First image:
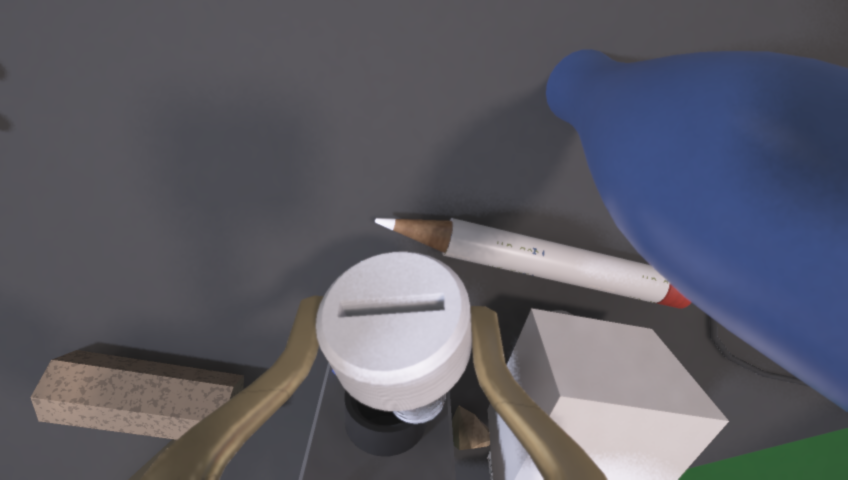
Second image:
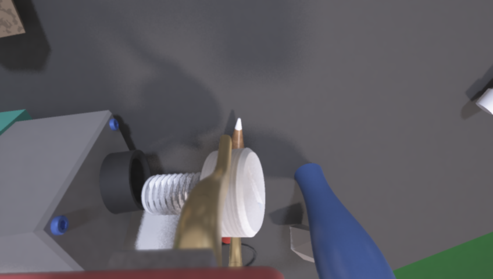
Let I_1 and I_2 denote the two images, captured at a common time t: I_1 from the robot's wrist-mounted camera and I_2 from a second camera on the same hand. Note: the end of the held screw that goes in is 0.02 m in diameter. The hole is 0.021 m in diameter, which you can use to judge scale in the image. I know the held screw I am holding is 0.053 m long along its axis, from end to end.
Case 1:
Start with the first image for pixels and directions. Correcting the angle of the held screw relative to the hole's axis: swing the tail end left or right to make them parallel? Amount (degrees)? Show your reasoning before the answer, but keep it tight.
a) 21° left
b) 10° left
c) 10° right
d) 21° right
Leading end at [417, 394]
50 mm back along its center line: [392, 311]
If it were straight, that would be at [431, 270]
The difference has a component of 34.9 px left
At about 3.84 px/mm, that's 34.9 / 3.84 = 9.1 mm
Its tail end leans asin(9.1 / 50) = 10° that way, so its leading end points right
Answer: c
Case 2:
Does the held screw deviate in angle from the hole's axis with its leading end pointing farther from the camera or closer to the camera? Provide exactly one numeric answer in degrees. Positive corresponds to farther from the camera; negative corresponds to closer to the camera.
18
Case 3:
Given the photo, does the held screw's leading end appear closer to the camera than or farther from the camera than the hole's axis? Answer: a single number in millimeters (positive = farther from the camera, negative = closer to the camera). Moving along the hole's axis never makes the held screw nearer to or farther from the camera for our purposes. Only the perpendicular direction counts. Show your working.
The first image: leading end at [417, 394], hole at [387, 394]
The second image: leading end at [154, 194], hole at [141, 179]
Let g be the gap along the axis, d the offset away from the first image's camera, and s the offset to the right in the first image
s ≈ 10.0 mm
In the first image it looks 0.4 mm out along the axis: 0.64 g + 0.77 d - 0.04 s = 0.4
In the second image it looks 5.0 mm out along the axis: 0.94 g + 0.26 d + 0.23 s = 5.0
Solving: g = 3.4 mm, d = -1.8 mm
Answer: -1.8
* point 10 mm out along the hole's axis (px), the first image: [388, 373]
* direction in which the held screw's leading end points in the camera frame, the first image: [0.11, 0.67, 0.73]
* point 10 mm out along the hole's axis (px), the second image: [162, 176]
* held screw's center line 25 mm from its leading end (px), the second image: [199, 193]
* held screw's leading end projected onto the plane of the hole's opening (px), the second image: [147, 195]
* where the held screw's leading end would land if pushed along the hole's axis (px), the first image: [416, 401]
